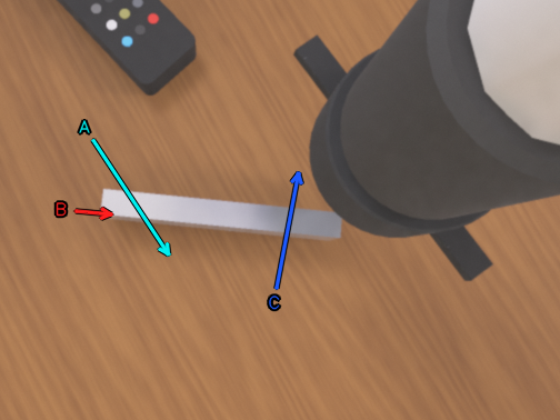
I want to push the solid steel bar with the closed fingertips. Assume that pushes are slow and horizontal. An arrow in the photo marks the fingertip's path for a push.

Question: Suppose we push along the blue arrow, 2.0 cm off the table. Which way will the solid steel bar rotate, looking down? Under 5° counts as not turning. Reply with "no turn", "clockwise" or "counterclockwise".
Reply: counterclockwise
